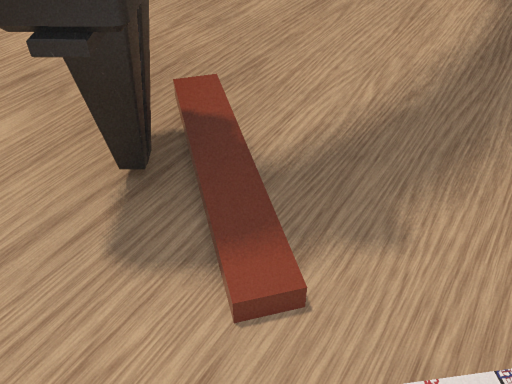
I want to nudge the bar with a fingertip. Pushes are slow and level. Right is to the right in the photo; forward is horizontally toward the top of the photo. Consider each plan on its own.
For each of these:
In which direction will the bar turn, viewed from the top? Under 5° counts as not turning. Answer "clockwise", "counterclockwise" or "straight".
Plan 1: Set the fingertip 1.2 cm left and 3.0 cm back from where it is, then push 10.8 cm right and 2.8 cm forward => counterclockwise
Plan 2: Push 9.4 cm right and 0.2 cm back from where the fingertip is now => clockwise
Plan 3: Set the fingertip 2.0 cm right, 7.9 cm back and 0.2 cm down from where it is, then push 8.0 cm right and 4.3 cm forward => counterclockwise
